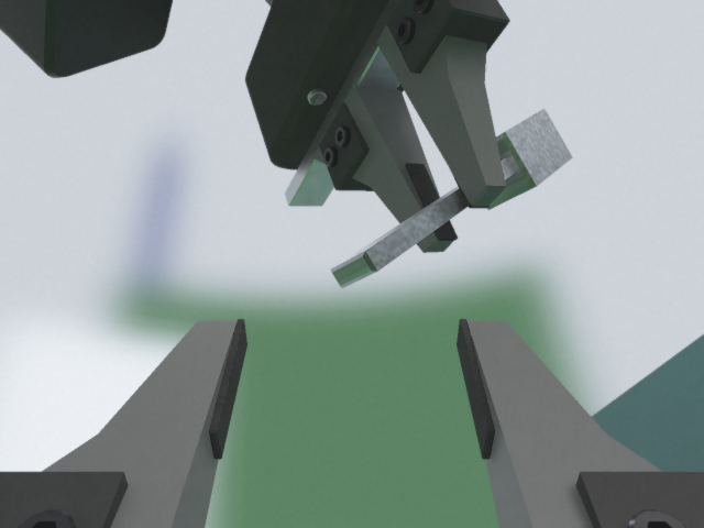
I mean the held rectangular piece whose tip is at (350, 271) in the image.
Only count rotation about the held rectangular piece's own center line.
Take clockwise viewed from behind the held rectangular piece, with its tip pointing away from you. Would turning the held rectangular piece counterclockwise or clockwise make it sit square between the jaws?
Clockwise

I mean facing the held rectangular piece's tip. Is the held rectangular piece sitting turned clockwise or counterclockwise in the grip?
Clockwise
